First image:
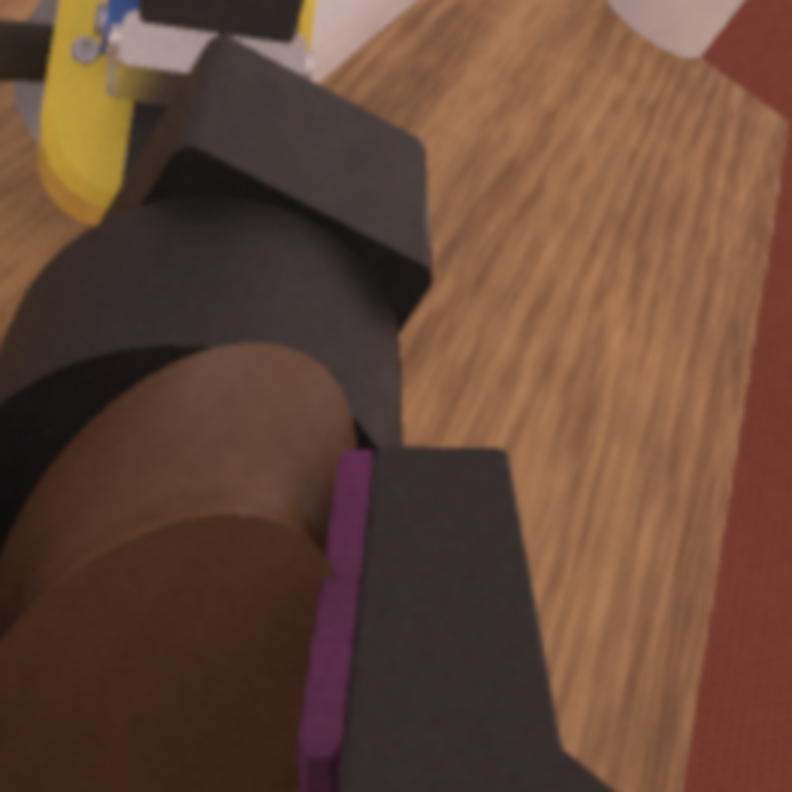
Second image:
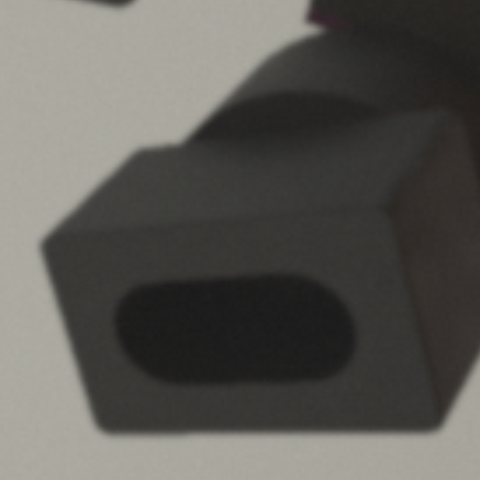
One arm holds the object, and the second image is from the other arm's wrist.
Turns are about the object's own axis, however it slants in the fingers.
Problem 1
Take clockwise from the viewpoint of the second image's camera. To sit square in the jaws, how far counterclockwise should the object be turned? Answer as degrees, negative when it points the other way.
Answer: -31

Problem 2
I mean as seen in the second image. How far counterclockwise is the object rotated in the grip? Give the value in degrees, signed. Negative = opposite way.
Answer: 31

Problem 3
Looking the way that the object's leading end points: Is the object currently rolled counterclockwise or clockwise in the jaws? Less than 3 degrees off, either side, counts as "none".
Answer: Clockwise
